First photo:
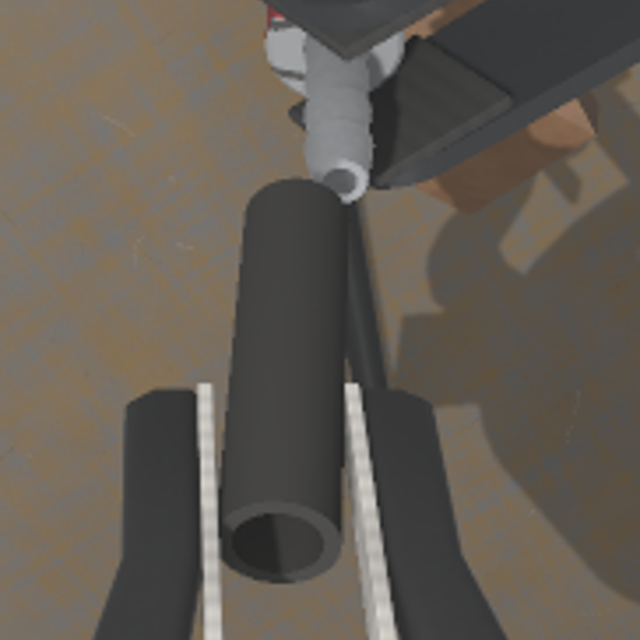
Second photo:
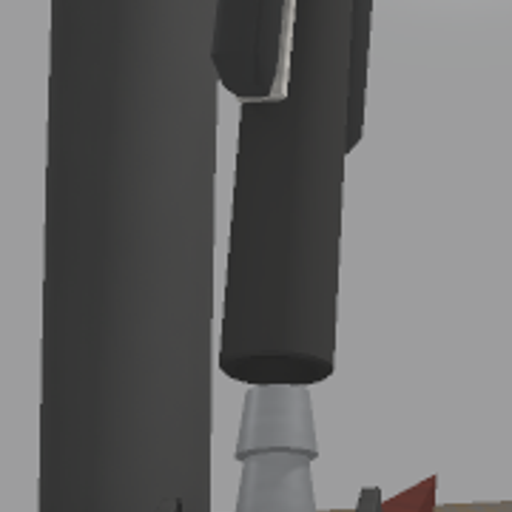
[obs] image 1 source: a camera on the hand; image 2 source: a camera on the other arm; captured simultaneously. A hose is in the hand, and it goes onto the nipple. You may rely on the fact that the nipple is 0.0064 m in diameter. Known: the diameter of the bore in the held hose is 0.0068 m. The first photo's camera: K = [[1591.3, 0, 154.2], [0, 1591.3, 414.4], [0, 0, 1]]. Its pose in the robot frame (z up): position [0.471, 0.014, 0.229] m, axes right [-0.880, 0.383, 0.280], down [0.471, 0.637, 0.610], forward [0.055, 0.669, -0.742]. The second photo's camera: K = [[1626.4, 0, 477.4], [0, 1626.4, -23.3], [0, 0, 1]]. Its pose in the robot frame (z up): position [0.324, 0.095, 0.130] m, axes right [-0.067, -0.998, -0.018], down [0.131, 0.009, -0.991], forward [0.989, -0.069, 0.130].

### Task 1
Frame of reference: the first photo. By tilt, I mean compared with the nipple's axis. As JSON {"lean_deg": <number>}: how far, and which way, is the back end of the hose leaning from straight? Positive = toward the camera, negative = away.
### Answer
{"lean_deg": 2}
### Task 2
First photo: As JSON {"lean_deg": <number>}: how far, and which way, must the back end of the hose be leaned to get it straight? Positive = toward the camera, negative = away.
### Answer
{"lean_deg": -2}
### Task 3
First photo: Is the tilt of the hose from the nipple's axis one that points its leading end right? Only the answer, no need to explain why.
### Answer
Yes
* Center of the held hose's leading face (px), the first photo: x=296, y=218
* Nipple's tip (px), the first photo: x=339, y=182
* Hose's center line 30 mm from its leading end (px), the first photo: x=282, y=465
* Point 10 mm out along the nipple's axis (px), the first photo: x=342, y=257
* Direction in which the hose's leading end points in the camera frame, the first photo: [0.10, -0.71, 0.69]
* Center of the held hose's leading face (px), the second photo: x=276, y=371
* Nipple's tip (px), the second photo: x=277, y=392
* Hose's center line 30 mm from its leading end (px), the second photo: x=298, y=43
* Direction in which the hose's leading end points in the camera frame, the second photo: [-0.01, 0.86, -0.50]
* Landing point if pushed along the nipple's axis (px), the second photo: x=275, y=406
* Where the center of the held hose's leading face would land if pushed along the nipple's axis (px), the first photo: x=296, y=197
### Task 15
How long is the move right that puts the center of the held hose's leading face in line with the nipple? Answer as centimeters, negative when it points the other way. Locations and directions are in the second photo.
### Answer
0.0
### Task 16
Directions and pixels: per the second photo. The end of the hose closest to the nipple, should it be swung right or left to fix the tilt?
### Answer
It should be swung right.
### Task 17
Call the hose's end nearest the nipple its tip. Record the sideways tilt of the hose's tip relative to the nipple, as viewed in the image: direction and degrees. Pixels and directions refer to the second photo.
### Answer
Left, 3°
